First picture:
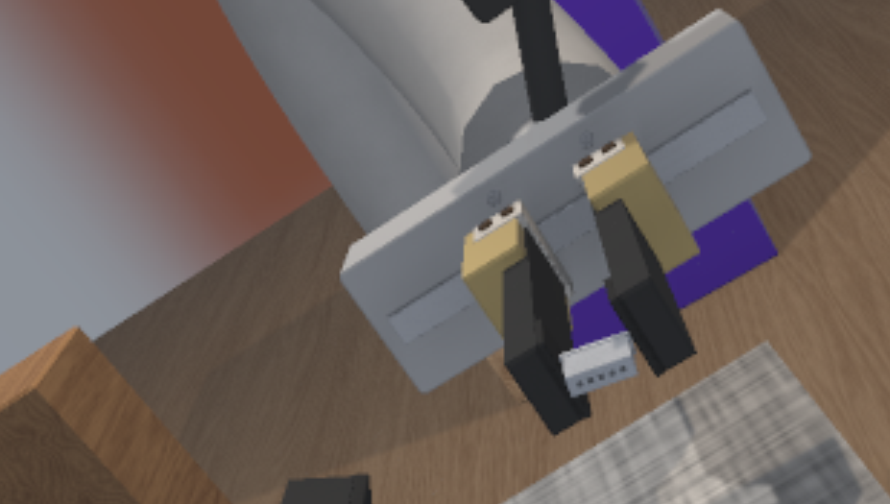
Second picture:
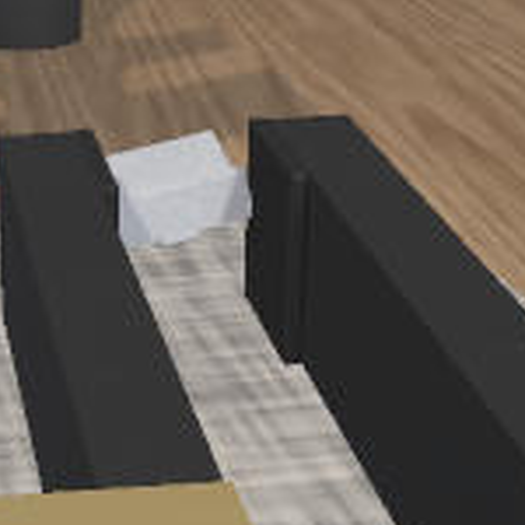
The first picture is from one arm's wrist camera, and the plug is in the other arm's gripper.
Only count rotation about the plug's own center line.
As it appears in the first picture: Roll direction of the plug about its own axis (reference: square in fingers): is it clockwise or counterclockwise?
Clockwise
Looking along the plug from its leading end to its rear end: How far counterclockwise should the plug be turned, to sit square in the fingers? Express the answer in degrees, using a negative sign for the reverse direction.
11.9
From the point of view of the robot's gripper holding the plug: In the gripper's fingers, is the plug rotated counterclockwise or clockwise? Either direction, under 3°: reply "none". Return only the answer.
Counterclockwise
